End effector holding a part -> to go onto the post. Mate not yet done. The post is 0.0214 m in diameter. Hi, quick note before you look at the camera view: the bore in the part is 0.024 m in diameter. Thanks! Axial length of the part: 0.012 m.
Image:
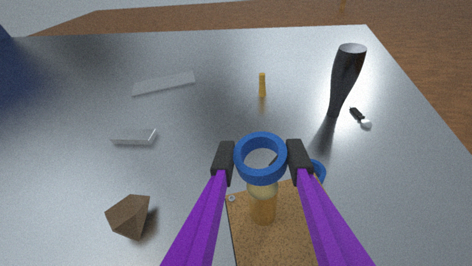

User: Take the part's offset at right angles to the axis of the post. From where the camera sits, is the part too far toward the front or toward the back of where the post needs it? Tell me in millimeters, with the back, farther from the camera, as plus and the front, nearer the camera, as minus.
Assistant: +9 mm

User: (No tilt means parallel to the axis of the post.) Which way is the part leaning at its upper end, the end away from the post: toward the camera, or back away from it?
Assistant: Toward the camera

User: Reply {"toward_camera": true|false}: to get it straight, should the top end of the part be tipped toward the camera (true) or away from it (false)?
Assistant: {"toward_camera": false}

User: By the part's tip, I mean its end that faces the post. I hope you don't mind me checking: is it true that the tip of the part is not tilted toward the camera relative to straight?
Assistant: Yes

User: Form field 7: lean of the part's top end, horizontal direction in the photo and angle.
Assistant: Left, 6°

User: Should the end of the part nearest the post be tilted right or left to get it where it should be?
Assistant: left

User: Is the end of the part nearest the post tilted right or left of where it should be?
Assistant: right
